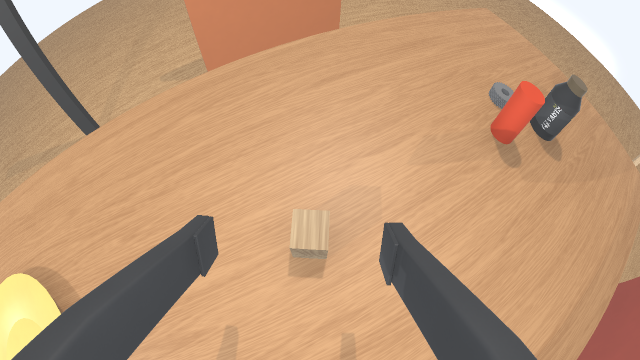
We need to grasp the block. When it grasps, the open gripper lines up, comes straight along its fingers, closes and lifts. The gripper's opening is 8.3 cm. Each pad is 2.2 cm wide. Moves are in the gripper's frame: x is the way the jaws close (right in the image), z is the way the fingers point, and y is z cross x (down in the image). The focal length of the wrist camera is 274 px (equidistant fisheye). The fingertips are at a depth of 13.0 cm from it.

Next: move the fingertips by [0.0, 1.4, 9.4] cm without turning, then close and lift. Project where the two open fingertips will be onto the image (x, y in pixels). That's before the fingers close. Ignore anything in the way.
[256, 195] and [356, 198]

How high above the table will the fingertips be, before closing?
3.0 cm

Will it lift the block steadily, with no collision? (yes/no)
yes

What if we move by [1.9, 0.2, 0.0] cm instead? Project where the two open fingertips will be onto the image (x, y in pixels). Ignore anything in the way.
[252, 242] and [416, 245]

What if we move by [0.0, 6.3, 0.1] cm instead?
[233, 320] and [366, 326]

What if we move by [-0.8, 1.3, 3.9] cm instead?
[227, 224] and [354, 229]

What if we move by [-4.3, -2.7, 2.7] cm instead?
[163, 168] and [297, 172]

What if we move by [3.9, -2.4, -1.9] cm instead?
[287, 211] and [480, 213]

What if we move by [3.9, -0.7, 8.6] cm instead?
[302, 175] and [407, 178]

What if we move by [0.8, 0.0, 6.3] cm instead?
[256, 193] and [374, 197]
